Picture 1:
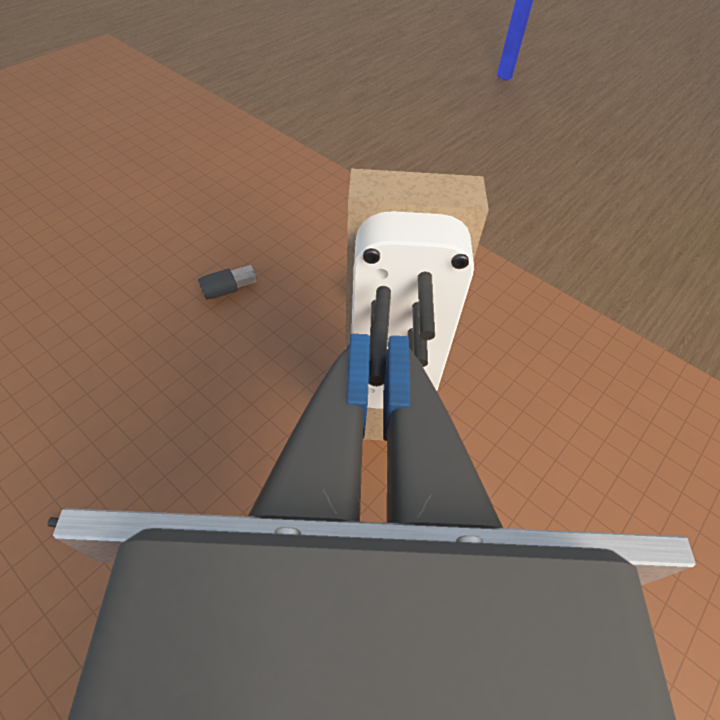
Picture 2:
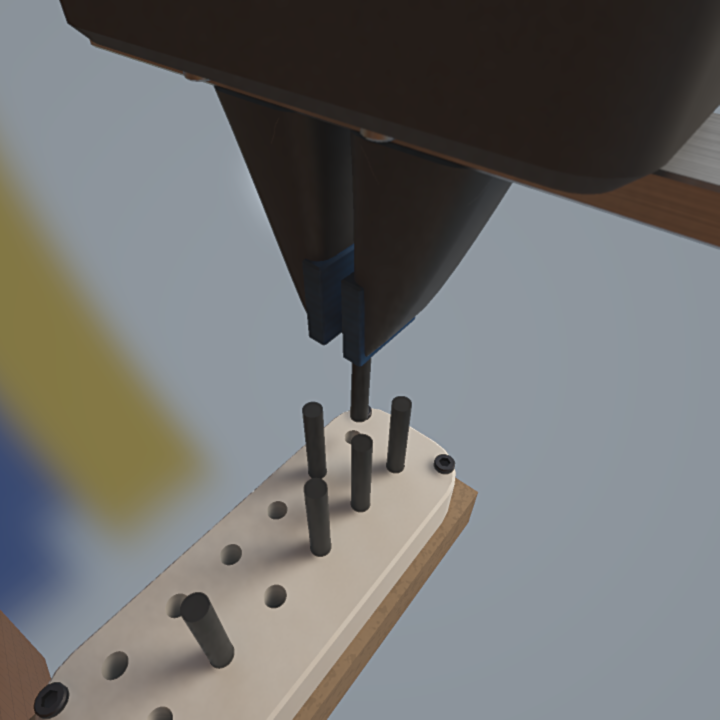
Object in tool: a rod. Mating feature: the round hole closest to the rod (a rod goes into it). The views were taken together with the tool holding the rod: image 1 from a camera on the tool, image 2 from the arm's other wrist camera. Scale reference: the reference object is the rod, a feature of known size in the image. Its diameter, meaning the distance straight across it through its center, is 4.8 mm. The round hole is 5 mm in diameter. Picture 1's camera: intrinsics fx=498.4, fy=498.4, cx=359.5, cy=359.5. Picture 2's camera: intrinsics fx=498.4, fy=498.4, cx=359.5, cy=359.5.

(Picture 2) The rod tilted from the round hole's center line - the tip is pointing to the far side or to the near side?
Near side
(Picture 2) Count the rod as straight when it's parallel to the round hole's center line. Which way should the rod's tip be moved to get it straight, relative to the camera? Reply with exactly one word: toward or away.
away
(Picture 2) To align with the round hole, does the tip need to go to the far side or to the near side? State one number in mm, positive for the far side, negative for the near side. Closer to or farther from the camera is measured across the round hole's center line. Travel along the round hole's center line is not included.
-0.3
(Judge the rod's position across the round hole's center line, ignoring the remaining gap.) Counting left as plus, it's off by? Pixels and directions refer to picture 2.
-1.5 mm
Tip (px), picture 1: [383, 291]
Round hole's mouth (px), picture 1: [380, 274]
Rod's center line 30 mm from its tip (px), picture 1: [377, 363]
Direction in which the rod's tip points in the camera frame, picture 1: [0.09, -0.75, 0.65]
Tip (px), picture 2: [358, 416]
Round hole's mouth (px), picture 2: [353, 437]
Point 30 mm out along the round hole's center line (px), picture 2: [353, 358]
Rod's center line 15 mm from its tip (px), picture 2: [361, 372]
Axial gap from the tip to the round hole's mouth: 8.6 mm
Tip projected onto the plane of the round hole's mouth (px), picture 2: [358, 436]
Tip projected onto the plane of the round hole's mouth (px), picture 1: [384, 271]
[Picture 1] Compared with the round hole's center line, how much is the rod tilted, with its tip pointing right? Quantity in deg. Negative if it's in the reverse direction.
2.4
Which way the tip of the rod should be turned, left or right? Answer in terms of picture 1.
It should be turned to the left.
